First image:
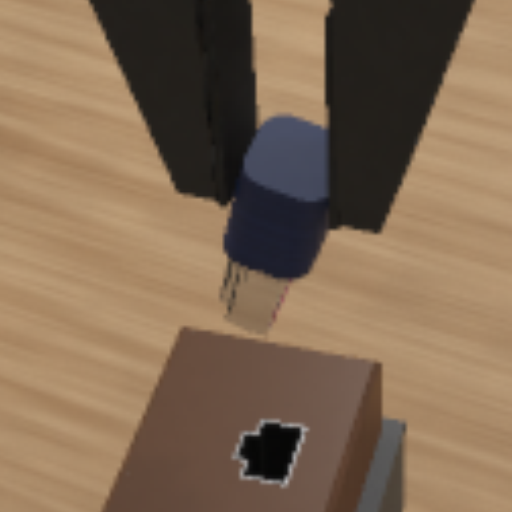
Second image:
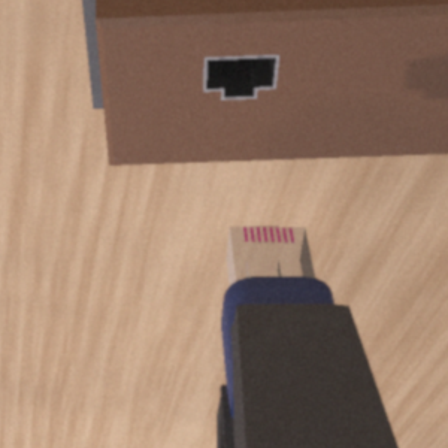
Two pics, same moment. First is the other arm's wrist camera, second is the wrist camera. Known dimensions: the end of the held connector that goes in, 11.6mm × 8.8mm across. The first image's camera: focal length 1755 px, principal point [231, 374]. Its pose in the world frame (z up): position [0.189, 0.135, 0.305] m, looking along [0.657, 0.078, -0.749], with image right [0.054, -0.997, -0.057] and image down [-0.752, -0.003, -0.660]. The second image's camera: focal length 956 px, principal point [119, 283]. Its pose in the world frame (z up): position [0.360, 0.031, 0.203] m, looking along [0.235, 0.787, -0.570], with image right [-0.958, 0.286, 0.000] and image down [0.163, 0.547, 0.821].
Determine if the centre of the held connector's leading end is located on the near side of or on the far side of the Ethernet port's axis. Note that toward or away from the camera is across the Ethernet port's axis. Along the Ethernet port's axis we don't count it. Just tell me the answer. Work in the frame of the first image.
Near side
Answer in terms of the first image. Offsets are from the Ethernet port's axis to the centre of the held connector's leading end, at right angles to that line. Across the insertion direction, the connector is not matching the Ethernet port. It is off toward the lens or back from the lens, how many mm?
Toward the lens, 0.9 mm.
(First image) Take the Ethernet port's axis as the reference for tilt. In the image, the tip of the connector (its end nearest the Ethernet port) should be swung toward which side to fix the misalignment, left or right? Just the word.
right
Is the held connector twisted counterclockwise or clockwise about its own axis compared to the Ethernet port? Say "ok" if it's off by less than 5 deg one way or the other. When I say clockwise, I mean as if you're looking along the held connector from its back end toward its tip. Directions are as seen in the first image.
ok
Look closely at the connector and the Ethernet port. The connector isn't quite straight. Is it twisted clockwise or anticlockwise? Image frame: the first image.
clockwise
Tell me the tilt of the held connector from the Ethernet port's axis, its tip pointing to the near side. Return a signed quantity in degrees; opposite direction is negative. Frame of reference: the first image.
-4.1
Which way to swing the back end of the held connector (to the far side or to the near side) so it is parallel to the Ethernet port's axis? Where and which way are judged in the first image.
Far side
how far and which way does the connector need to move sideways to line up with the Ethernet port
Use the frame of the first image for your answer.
1.0 mm right
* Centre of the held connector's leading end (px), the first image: [257, 304]
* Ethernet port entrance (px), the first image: [273, 451]
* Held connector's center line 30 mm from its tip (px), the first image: [294, 167]
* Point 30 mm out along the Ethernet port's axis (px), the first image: [266, 331]
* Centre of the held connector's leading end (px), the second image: [264, 241]
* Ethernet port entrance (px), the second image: [240, 73]
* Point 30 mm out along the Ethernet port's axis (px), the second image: [254, 203]
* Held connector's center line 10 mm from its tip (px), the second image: [271, 285]
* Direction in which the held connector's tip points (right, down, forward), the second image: [0.01, -0.67, 0.74]
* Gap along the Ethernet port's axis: 37.2 mm
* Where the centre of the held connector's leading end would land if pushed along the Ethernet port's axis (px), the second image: [246, 76]
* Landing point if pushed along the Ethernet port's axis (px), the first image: [268, 456]
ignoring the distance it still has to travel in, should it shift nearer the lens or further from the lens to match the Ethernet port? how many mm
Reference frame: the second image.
nearer the lens, 0.8 mm
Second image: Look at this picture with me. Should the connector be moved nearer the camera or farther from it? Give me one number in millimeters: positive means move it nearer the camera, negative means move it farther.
+0.8 mm
